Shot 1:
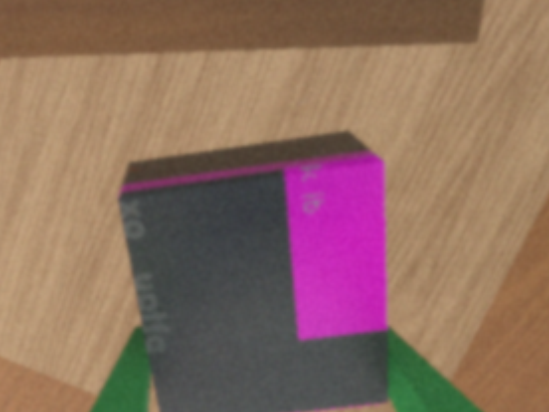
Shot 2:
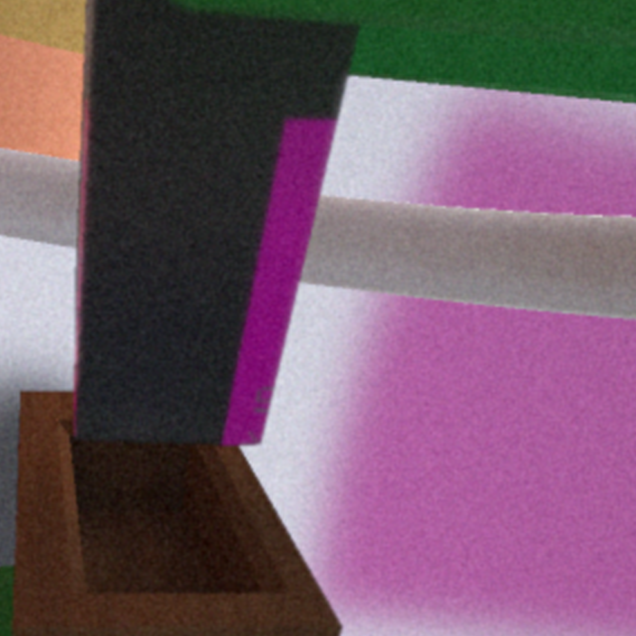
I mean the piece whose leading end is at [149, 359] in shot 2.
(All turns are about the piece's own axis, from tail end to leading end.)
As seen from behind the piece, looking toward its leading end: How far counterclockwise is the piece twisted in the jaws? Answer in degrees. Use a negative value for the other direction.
0
